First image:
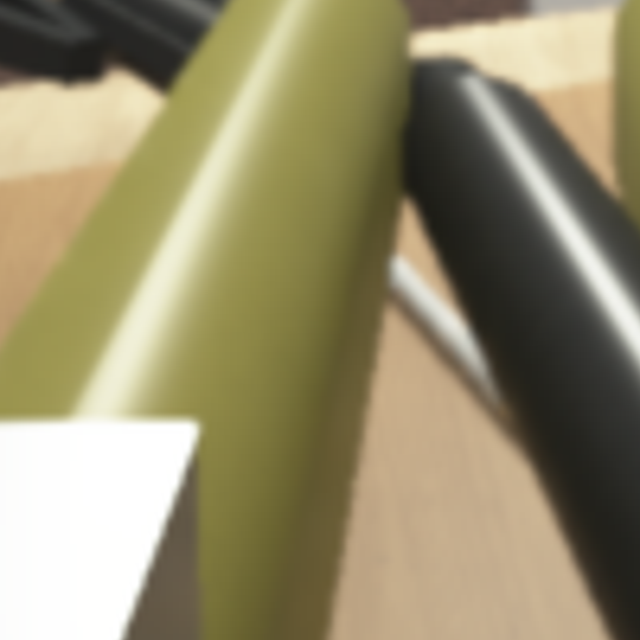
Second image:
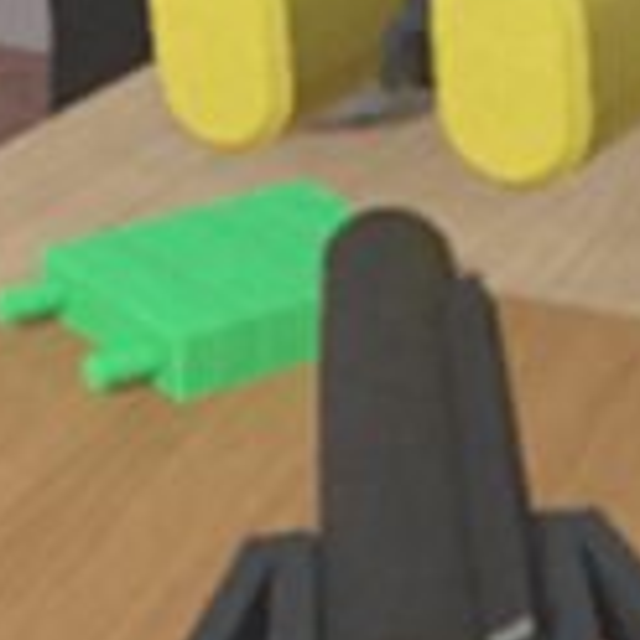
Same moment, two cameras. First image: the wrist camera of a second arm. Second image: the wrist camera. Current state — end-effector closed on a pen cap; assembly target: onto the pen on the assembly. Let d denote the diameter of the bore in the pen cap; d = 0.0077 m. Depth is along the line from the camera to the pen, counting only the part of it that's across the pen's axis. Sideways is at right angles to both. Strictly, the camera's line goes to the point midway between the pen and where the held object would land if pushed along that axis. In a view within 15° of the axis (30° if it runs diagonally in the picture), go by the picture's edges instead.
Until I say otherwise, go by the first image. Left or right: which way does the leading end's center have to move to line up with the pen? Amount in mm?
6.9 mm right

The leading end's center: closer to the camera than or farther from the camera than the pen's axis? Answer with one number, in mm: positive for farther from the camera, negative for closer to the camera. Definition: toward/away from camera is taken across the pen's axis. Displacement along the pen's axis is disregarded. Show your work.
The first image: leading end at [361, 152], pen at [424, 68]
The second image: leading end at [387, 268], pen at [389, 78]
Let g be the gap along the axis, d the offset away from the first image's camera, and s the offset to the right in the first image
s ≈ -6.9 mm
In the first image it looks -3.0 mm out along the axis: 0.33 g - 0.94 d - 0.08 s = -3.0
In the second image it looks 9.4 mm out along the axis: 0.44 g + 0.83 d + 0.34 s = 9.4
Solving: g = 11.8 mm, d = 7.9 mm
So: 7.9
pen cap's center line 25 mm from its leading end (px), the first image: [233, 78]
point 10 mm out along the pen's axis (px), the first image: [401, 31]
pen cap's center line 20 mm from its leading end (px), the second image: [395, 392]
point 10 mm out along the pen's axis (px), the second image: [344, 122]
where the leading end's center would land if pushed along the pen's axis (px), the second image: [437, 207]
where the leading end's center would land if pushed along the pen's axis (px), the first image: [383, 207]

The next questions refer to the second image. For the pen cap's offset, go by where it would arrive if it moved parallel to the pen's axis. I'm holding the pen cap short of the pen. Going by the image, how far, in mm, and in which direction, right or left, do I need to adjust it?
3.7 mm, left

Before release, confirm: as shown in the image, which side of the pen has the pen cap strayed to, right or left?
Right

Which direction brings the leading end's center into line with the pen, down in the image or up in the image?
up

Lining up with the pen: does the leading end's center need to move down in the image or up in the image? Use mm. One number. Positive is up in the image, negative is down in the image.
9.8
